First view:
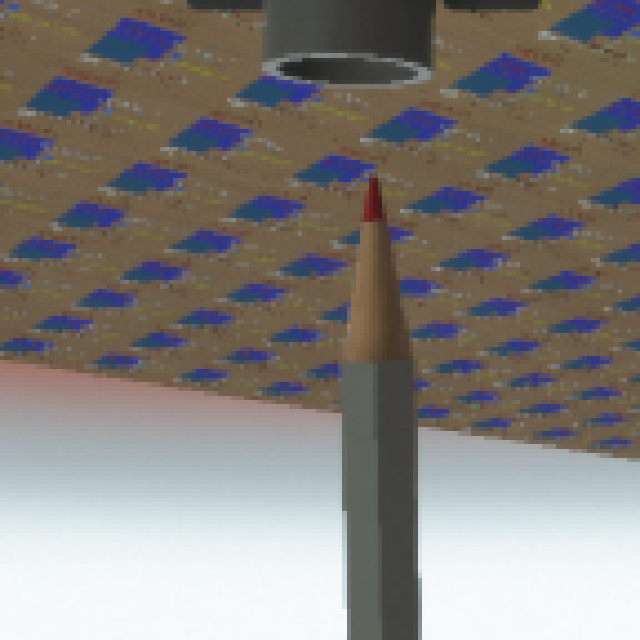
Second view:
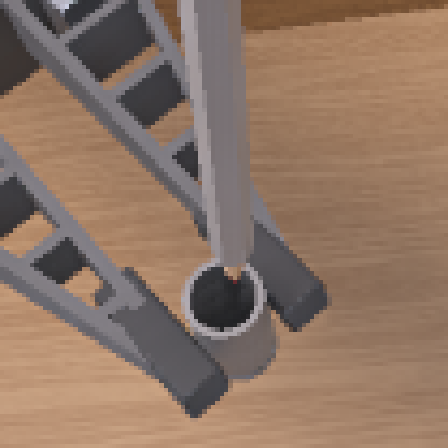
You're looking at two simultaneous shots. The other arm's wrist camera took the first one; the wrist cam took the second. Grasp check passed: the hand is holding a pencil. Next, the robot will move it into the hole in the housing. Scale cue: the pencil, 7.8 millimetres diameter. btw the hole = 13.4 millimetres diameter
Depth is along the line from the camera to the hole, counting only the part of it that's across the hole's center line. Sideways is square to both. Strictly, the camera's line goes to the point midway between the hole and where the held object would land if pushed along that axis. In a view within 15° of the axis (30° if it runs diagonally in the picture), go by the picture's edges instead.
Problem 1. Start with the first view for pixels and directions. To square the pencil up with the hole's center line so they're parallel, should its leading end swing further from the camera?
yes

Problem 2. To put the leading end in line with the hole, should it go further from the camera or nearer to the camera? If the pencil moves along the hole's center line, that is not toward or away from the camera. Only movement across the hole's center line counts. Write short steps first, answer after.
The first view: leading end at x=373, y=176, hole at x=347, y=71
The second view: leading end at x=235, y=281, hole at x=223, y=297
Let g be the gap along the axis, d the offset away from the first view's camera, and s the offset to the right in the first view
s ≈ 2.8 mm
In the first view it looks 10.0 mm out along the axis: 0.98 g + 0.19 d = 10.0
In the second view it looks 2.0 mm out along the axis: 0.35 g - 0.92 d + 0.19 s = 2.0
Solving: g = 9.8 mm, d = 2.1 mm
So: nearer

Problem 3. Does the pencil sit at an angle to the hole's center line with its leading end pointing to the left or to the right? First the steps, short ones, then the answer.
Leading end at x=373, y=176
30 mm back along its center line: x=381, y=494
If it were straight, that would be at x=361, y=497
The difference has a component of 19.9 px to the right
At about 10.8 px/mm, that's 19.9 / 10.8 = 1.8 mm
Its tail end leans asin(1.8 / 30) = 3° that way, so its leading end points to the left
So: left

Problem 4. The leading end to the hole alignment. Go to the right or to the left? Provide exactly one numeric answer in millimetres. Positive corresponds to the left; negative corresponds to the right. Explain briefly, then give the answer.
Leading end at x=373, y=176, hole at x=347, y=71
Gap along the axis ≈ 9.7 mm
Pushed straight in, it lands at x=377, y=77
Its miss has a component of 29.4 px to the right
Scale that way ≈ 10.46 px/mm
Offset = 29.4 / 10.46 = 2.8 mm
So: +2.8
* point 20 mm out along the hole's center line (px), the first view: x=339, y=281
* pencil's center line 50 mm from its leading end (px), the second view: x=225, y=175
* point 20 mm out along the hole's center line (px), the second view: x=210, y=260
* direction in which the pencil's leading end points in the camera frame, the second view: [-0.05, 0.52, 0.86]
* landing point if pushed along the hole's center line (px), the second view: x=241, y=298
